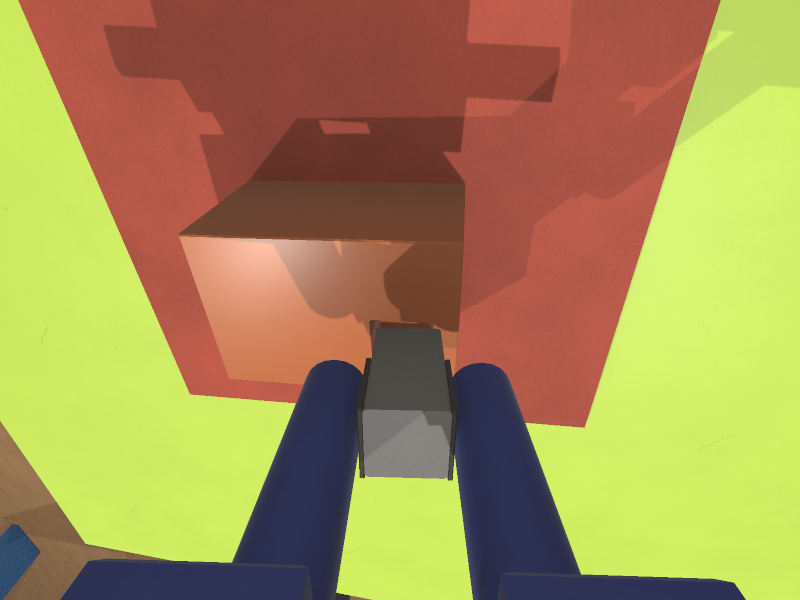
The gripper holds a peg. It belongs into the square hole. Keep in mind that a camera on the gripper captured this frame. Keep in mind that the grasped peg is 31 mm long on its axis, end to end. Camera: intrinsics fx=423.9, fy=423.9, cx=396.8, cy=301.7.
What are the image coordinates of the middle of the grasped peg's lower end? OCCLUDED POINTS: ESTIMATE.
[408, 356]
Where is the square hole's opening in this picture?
[399, 344]
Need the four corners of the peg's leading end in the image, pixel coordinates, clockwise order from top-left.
[376, 327], [441, 328], [438, 383], [377, 382]
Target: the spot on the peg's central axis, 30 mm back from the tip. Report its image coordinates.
[406, 443]
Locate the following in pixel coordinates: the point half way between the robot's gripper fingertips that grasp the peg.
[407, 390]
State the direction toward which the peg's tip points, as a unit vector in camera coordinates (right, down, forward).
[0.03, -0.40, 0.91]
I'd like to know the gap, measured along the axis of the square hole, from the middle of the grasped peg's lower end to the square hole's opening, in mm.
9 mm
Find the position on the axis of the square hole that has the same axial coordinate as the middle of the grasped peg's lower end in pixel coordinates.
[395, 366]
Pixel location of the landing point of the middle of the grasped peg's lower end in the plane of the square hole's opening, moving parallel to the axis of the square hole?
[411, 334]
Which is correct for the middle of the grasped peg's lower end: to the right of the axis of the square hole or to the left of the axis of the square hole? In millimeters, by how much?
Right, 3 mm
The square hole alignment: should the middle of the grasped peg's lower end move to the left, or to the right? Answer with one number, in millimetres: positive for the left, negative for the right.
3
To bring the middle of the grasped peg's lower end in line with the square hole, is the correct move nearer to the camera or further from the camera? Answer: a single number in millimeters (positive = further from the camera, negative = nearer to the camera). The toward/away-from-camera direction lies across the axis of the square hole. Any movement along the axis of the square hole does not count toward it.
4
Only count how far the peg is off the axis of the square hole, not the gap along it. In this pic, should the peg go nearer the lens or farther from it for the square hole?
Farther
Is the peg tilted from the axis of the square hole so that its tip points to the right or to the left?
Left
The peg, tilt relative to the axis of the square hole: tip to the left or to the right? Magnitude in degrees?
Left, 5°
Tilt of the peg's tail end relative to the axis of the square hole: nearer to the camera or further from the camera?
Nearer
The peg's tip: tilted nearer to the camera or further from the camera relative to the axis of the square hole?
Further
